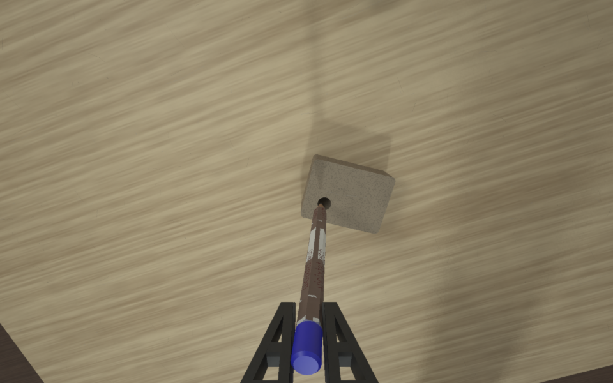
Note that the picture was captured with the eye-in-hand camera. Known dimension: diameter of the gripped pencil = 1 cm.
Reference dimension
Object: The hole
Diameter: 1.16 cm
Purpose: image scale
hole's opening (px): (324, 203)
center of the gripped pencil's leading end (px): (321, 203)
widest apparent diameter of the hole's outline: 14 px
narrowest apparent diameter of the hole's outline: 13 px
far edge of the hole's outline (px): (325, 210)
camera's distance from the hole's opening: 23.8 cm
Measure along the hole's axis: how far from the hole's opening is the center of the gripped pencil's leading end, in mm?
Hard to tell from this far: probably 0 to 18 mm. A closer look would settle it.
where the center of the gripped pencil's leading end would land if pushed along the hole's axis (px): (320, 200)
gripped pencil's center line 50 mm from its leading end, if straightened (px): (324, 227)
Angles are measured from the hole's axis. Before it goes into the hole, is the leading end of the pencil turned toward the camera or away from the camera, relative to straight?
toward
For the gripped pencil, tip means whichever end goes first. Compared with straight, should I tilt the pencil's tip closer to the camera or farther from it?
Farther from the camera.
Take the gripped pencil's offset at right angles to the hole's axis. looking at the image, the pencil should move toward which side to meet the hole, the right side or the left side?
the right side
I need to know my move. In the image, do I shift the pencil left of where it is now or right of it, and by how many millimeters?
Right of it, 2.6 mm
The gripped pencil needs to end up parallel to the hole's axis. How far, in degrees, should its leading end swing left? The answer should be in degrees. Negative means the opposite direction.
5
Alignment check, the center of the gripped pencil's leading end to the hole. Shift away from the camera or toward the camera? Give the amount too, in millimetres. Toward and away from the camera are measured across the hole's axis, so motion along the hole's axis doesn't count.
away, 3.6 mm
